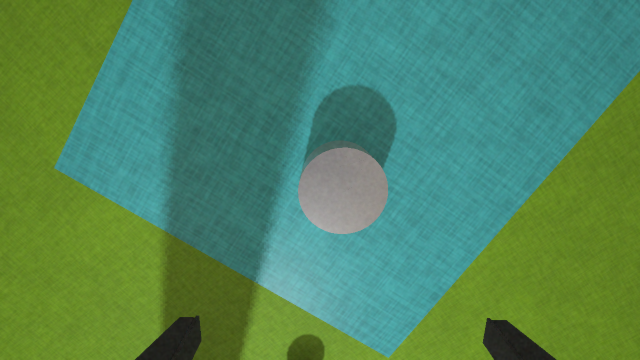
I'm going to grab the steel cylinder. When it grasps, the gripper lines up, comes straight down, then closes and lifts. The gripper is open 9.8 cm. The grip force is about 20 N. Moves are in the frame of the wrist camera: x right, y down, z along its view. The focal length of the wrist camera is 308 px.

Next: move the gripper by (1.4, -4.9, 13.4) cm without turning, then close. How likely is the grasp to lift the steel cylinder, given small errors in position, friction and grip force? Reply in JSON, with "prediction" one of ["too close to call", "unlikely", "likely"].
{"prediction": "likely"}

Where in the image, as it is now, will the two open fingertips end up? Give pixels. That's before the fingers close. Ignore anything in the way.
(285, 182) and (410, 184)

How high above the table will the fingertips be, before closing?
1.8 cm

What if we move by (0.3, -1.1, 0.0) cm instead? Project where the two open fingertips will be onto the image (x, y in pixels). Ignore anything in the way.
(209, 296) and (492, 299)

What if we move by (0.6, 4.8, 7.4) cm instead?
(260, 349) and (427, 350)

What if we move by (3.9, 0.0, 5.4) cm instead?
(316, 277) and (503, 279)

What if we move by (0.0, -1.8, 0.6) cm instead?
(207, 269) and (475, 272)

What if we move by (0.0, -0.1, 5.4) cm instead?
(240, 276) and (429, 278)

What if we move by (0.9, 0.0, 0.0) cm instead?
(225, 327) and (509, 330)

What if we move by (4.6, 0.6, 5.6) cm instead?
(330, 287) and (515, 289)
